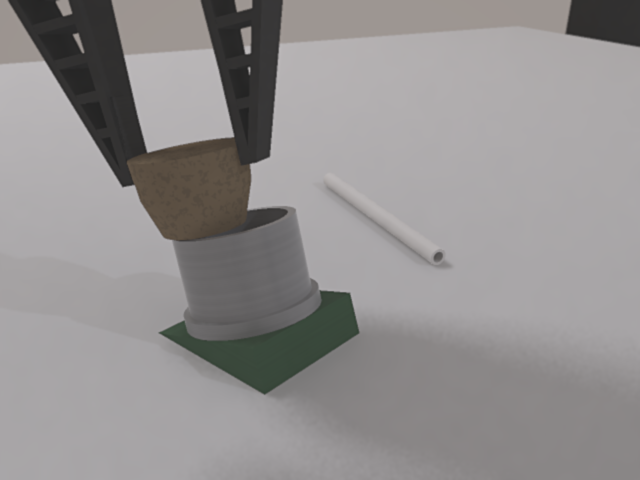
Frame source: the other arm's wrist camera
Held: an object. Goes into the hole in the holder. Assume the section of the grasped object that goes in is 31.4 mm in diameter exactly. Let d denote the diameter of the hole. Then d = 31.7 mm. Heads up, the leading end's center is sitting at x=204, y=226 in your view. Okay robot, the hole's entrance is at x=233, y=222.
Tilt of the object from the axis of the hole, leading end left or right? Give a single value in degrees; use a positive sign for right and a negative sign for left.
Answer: -1
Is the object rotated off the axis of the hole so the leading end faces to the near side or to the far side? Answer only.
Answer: far side
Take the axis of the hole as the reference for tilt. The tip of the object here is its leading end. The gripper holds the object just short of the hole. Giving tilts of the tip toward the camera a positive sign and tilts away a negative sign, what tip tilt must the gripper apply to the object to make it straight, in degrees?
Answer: +3°
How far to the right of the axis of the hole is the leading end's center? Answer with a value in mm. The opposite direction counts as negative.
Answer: -8
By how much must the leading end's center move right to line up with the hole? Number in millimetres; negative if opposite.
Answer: 8
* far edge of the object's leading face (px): x=203, y=218
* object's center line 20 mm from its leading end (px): x=189, y=157
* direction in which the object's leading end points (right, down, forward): [0.17, 0.95, 0.27]
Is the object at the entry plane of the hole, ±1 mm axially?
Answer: yes
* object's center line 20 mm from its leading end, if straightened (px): x=188, y=157
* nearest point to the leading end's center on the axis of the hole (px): x=233, y=220
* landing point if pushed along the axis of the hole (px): x=205, y=229
